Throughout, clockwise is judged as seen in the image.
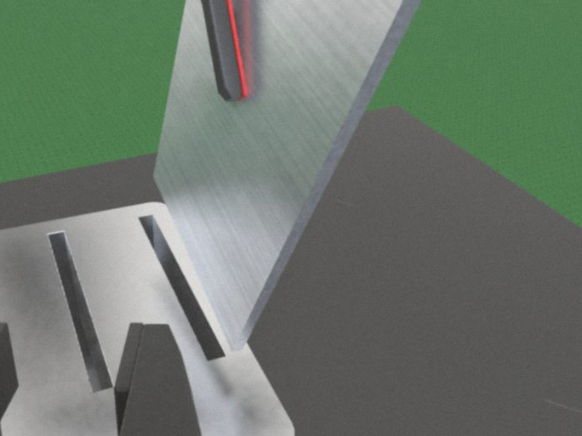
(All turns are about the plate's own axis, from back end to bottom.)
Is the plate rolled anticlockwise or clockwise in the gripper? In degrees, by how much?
0 degrees
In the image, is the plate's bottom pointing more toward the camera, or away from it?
away
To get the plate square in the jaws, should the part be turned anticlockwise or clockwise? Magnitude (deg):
0 degrees
